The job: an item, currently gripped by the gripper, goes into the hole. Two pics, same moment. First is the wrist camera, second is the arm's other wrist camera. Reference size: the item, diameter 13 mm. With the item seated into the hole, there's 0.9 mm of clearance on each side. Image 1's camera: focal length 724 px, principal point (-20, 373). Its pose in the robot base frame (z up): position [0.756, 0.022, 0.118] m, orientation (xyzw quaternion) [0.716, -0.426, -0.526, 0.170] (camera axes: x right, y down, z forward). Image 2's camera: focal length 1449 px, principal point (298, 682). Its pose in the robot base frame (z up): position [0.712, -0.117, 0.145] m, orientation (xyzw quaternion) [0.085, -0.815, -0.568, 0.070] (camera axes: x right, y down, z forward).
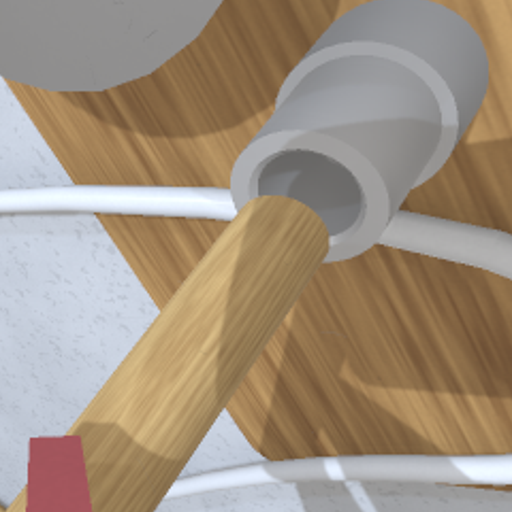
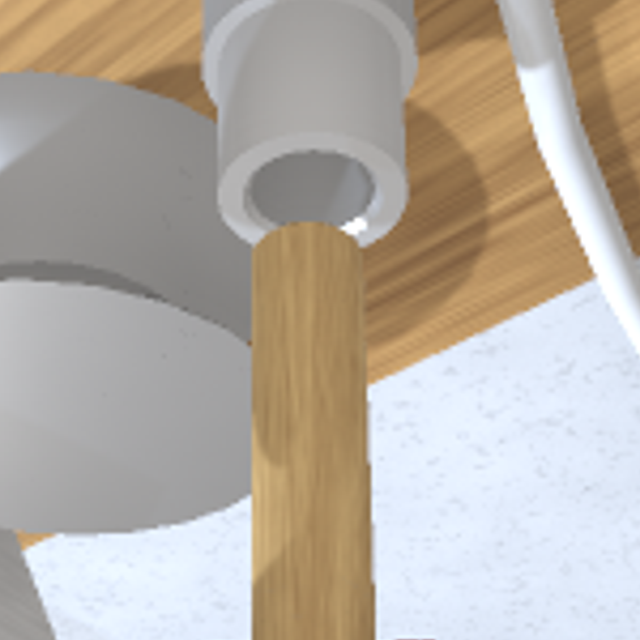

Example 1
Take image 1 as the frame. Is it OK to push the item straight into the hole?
Not yet. Move the item 0.9 mm to the far side. Then push it straight in.
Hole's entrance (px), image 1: (304, 200)
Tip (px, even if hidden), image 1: (284, 230)
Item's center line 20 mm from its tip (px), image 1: (214, 326)
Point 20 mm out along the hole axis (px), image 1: (238, 290)
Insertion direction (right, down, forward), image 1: [0.61, -0.69, 0.39]
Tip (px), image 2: (307, 251)
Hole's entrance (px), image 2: (312, 198)
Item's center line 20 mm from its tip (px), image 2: (309, 401)
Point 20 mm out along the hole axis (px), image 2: (316, 343)
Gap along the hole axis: 7.8 mm
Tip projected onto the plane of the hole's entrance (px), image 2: (305, 196)
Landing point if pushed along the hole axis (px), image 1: (308, 196)
